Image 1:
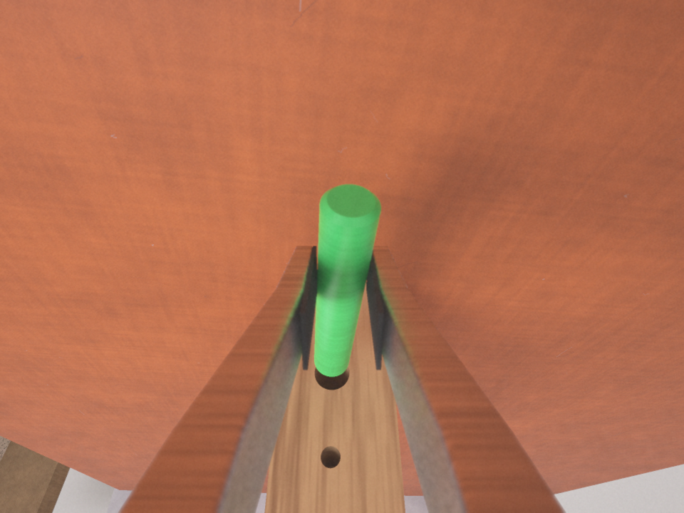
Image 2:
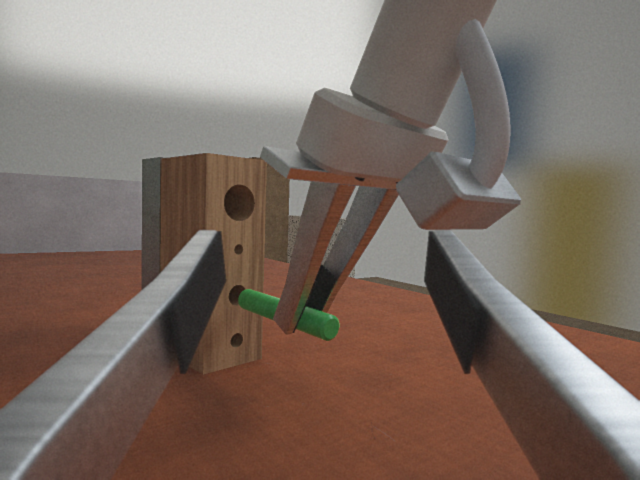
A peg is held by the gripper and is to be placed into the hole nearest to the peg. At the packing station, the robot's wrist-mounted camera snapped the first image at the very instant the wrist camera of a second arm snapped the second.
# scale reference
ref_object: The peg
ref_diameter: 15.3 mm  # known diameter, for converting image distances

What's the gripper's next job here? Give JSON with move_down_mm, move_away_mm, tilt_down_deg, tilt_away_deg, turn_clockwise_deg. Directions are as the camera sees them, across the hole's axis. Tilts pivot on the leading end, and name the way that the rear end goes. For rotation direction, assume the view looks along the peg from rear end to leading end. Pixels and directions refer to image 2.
{"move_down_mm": -0.8, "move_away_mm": -0.3, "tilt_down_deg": -2, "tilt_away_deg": 4, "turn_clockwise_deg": 0}
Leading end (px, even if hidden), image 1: (331, 361)
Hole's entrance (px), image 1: (332, 372)
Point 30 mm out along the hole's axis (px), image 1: (330, 343)
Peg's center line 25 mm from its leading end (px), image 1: (334, 334)
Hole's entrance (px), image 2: (237, 295)
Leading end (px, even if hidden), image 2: (246, 298)
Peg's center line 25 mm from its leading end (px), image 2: (264, 305)
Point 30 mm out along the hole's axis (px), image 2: (261, 302)
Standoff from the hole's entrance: 11 mm
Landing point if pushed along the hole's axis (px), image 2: (237, 296)
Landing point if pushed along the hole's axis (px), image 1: (332, 370)
